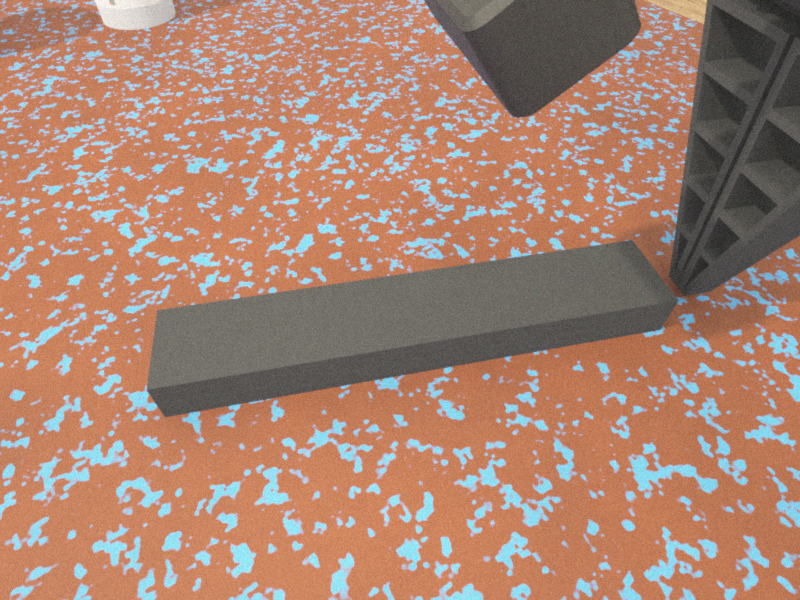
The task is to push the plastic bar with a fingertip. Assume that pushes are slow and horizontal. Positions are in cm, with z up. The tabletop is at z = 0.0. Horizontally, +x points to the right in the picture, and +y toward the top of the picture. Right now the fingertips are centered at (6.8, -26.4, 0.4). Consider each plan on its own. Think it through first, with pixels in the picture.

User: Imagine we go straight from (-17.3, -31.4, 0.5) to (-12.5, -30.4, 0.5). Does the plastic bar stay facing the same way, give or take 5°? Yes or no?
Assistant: Center of mass: (420, 320)
Path: (59, 384) to (203, 361)
The line of the push goes through the center of mass.
That leaves almost no lever to turn it.
Answer: Yes

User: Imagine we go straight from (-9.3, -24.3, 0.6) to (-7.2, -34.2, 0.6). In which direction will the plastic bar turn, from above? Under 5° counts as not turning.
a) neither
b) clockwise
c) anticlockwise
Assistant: Center of mass: (420, 320)
Path: (311, 246) to (341, 460)
Looking along the push, its line passes 3.7 cm right of the center of mass.
Pushing on the right turns it counterclockwise.
Answer: c
